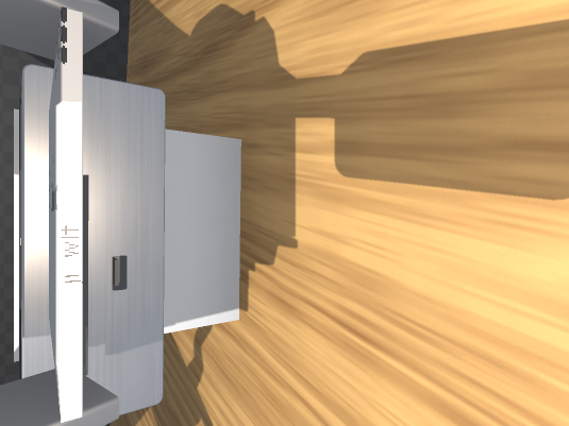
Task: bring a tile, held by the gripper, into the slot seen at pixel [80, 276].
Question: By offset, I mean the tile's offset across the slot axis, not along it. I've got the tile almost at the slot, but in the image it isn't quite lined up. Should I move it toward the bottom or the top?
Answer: bottom
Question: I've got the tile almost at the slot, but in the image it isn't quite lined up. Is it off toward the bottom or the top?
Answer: top
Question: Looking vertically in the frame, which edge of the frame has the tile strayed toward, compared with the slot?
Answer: The top edge
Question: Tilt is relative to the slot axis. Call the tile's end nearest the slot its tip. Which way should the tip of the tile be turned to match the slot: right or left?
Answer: Left
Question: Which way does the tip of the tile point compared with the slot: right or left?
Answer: Right
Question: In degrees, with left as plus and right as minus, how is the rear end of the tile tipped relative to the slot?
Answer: +2.2°
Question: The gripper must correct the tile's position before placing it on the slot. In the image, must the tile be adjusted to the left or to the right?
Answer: To the right
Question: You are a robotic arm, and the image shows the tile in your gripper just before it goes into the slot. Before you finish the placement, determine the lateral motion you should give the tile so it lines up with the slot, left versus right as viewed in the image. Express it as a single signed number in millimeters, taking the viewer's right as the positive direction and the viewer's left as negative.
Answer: +7.5 mm
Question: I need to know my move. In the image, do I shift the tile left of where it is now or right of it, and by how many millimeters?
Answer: Right of it, 7.5 mm
